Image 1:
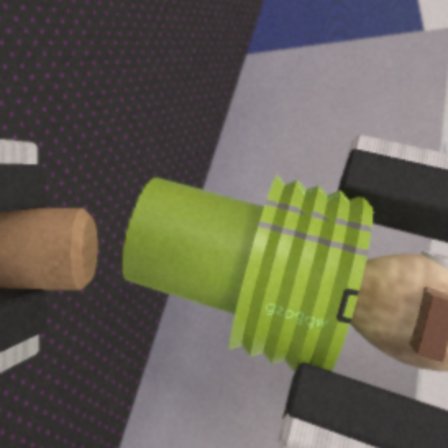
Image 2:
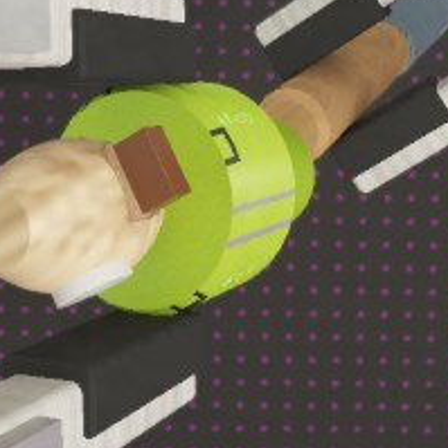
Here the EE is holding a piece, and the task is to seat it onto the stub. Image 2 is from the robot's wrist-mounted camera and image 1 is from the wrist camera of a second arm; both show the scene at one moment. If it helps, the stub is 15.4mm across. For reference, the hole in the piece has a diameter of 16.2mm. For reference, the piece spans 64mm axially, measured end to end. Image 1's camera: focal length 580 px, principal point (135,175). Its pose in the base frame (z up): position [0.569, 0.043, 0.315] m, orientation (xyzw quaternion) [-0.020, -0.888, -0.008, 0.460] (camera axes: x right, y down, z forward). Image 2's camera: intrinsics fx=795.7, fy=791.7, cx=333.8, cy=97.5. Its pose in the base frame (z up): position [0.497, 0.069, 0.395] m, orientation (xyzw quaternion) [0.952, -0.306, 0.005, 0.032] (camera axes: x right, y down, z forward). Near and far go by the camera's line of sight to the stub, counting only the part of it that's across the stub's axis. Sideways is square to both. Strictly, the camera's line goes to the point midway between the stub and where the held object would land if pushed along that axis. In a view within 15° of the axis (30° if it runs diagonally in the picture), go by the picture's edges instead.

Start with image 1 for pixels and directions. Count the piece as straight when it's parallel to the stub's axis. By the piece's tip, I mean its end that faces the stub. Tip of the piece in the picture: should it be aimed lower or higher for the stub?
lower

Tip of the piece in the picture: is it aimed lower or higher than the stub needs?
higher

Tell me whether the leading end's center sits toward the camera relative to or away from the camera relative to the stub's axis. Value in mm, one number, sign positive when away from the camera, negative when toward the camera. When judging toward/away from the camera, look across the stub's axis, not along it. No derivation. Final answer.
3.7

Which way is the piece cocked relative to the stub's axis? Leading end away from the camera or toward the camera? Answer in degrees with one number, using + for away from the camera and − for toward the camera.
6

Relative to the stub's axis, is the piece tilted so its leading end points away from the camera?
yes
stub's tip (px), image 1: (90,248)
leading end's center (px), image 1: (141,228)
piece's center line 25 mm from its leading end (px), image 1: (270,266)
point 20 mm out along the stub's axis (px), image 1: (196,249)
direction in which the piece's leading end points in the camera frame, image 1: [-0.93, -0.25, 0.28]
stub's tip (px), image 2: (288,129)
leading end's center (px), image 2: (263,172)
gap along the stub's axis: 9.3 mm
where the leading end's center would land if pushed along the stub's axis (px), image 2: (283,154)
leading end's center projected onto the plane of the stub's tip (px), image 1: (95,228)
